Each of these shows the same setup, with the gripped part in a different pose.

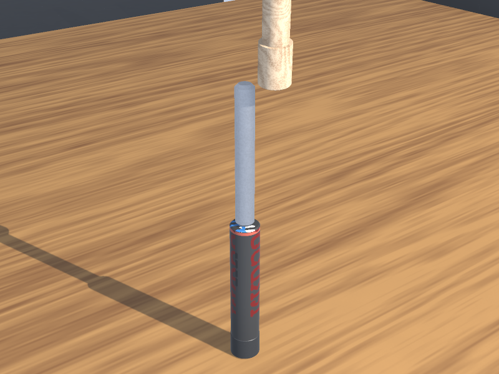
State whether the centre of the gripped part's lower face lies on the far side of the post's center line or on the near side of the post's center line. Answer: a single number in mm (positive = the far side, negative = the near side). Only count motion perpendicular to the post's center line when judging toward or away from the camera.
-6.4
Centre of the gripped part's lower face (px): (274, 83)
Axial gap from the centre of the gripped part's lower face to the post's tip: 2.4 mm

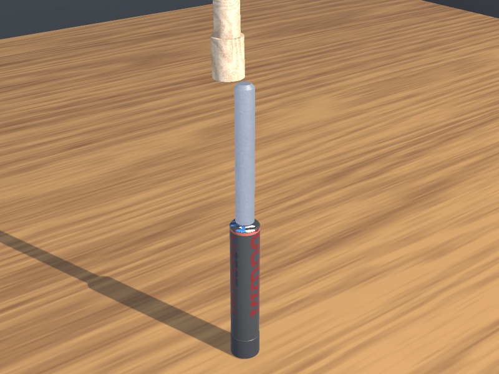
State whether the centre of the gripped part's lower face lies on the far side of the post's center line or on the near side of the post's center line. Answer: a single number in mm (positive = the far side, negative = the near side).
+4.8
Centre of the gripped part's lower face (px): (228, 77)
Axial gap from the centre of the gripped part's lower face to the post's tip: 1.0 mm

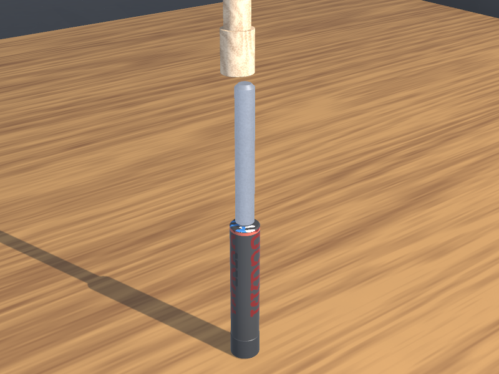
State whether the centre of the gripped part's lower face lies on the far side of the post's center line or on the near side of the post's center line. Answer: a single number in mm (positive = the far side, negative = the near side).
-9.0
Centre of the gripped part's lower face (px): (237, 72)
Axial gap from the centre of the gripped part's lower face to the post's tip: 7.4 mm

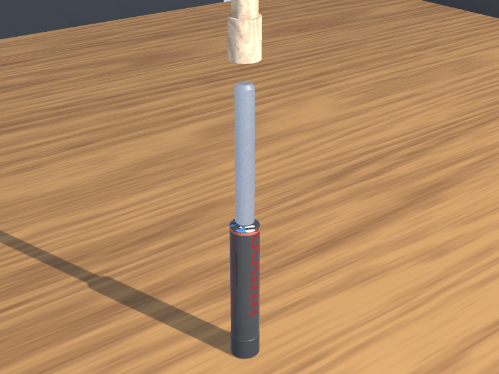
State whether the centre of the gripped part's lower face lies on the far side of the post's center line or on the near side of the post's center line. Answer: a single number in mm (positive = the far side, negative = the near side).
0.0
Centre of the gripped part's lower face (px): (244, 59)
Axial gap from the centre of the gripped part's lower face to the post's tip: 10.1 mm

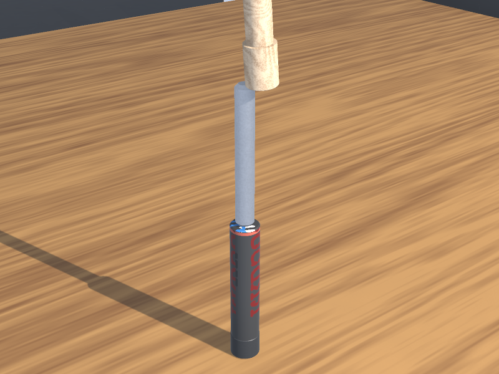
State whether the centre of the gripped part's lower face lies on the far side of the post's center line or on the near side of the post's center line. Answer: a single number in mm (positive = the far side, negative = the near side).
-6.6
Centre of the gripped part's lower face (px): (262, 84)
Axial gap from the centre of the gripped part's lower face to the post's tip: 1.8 mm

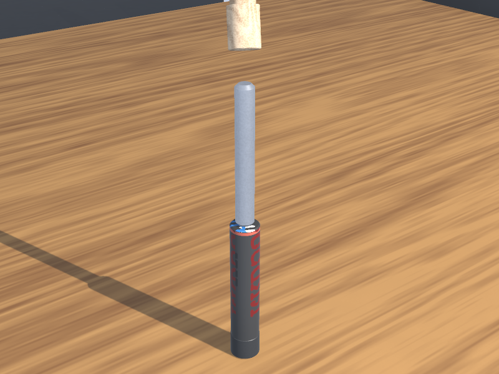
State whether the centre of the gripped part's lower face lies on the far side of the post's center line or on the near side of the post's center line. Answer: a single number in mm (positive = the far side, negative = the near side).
+5.2
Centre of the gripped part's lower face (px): (244, 49)
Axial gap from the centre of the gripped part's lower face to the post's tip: 12.7 mm

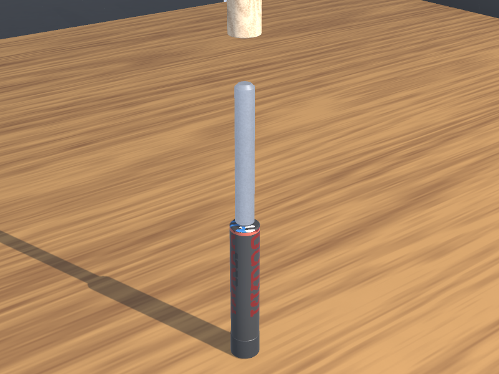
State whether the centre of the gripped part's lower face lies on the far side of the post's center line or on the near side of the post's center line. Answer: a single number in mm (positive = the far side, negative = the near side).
+0.1
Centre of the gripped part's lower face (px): (244, 33)
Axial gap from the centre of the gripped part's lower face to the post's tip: 20.6 mm

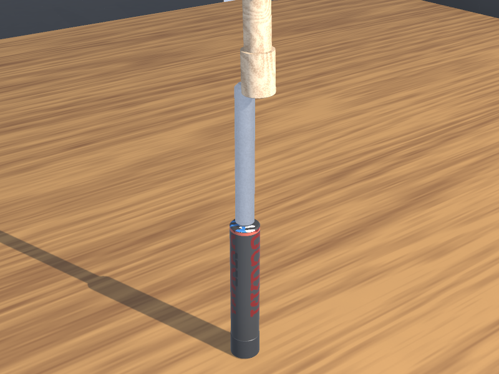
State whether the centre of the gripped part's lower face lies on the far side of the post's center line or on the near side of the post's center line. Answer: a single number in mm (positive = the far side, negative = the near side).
-12.5
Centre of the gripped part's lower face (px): (258, 92)
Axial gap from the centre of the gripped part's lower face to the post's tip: 0.3 mm
